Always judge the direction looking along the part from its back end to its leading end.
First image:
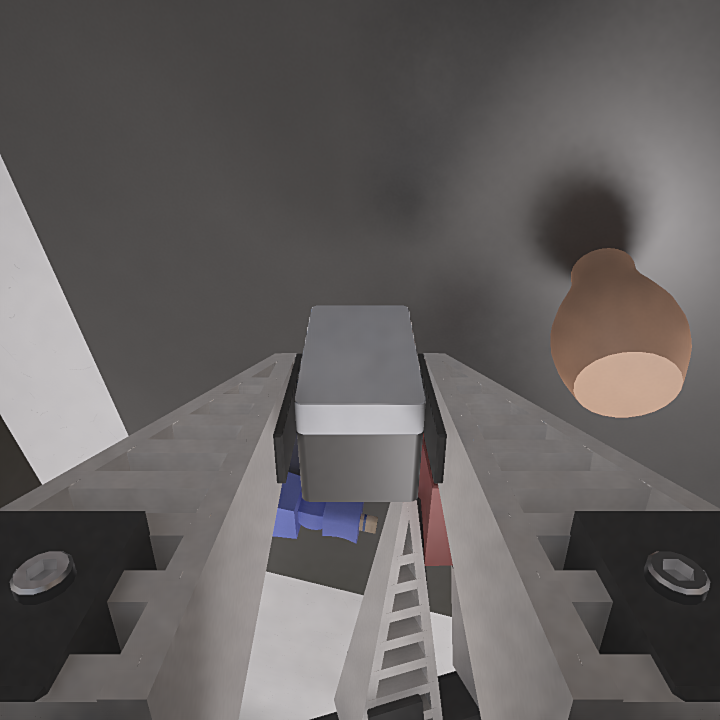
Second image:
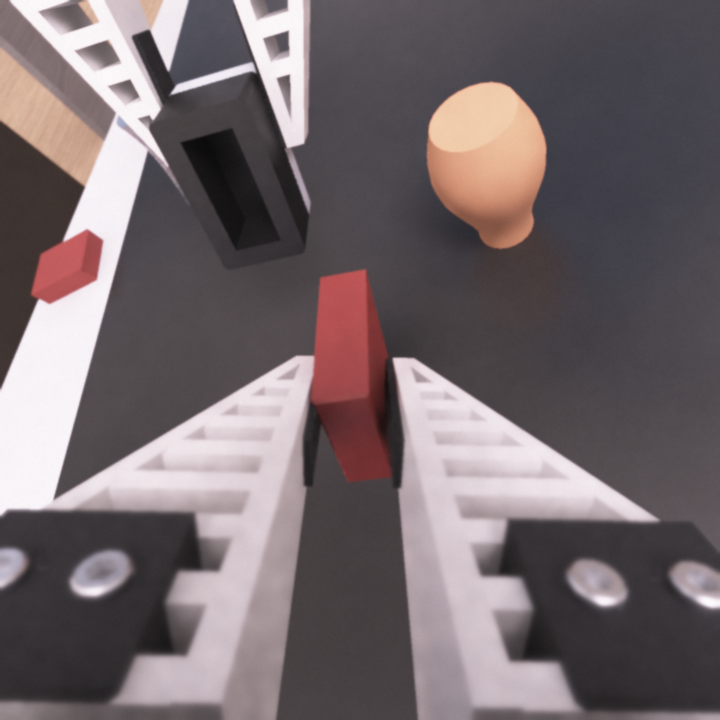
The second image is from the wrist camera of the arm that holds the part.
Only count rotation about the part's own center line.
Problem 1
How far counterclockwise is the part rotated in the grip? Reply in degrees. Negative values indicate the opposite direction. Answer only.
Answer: +13
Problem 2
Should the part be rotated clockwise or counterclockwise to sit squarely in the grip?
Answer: clockwise
